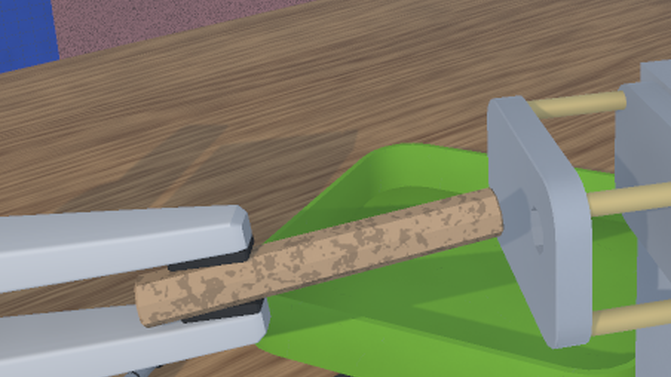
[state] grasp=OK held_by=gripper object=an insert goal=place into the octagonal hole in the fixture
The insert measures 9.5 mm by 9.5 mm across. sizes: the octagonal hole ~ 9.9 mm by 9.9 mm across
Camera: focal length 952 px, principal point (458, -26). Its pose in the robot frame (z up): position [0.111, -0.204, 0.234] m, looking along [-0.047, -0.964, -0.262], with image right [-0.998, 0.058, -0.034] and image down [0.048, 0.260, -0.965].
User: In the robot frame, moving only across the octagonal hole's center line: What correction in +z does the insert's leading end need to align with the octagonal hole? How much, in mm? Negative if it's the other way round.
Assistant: -8
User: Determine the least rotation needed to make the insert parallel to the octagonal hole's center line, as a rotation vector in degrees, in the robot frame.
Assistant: [1, -6, -2]
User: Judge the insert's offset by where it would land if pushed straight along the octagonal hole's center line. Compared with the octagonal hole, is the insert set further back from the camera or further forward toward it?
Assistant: Further forward
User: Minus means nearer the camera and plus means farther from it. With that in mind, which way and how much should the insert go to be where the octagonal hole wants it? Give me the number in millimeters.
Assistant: +8 mm
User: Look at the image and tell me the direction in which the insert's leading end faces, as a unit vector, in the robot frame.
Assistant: [-0.98, -0.18, 0.10]
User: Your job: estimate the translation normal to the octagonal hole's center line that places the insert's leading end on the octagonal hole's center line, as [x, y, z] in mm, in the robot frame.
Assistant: [0.6, -3.9, -8.3]
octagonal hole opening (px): (537, 230)
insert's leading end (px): (497, 211)
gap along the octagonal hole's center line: 10 mm
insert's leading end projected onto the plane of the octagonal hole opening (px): (541, 205)
